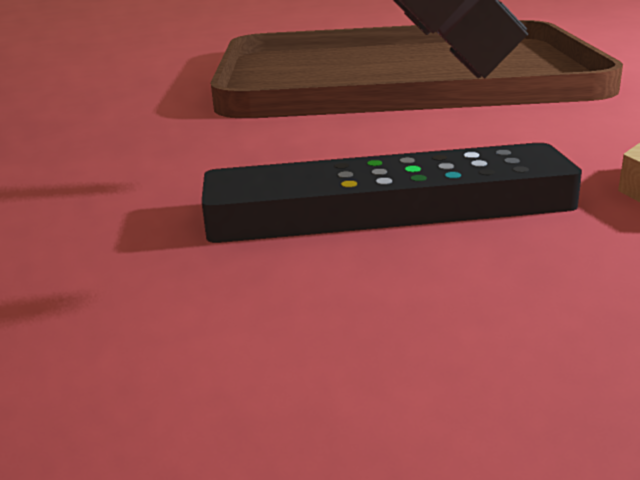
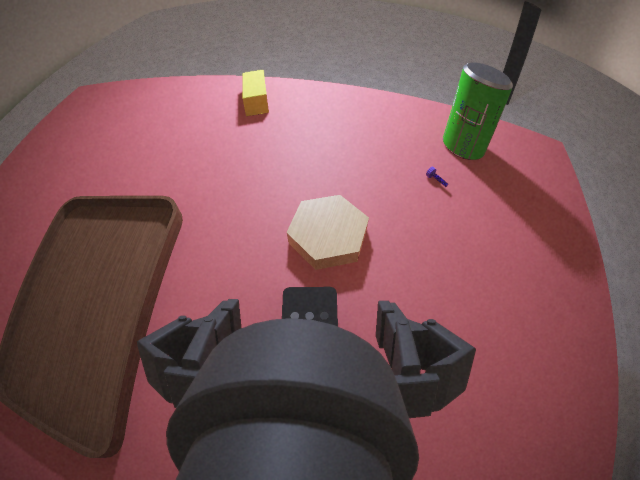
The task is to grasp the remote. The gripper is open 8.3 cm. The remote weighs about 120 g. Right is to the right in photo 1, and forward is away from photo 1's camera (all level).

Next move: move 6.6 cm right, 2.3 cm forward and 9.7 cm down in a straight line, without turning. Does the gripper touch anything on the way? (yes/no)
yes
